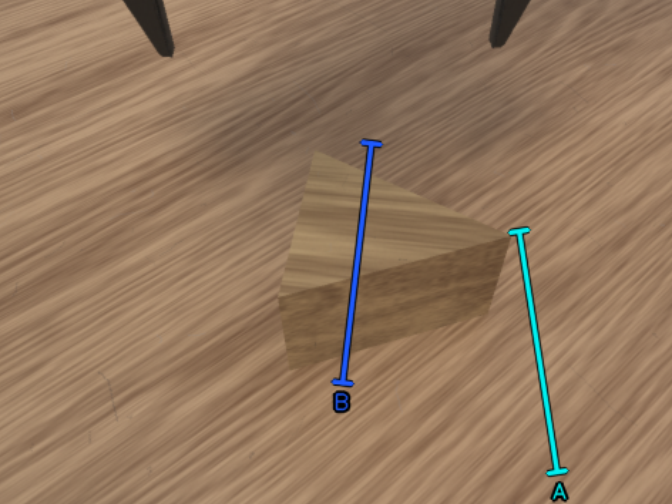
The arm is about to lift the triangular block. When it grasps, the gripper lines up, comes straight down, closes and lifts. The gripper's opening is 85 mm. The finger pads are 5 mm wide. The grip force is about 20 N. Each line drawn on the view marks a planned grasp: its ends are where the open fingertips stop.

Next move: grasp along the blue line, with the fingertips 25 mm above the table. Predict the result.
It's held firmly, and lifts cleanly.
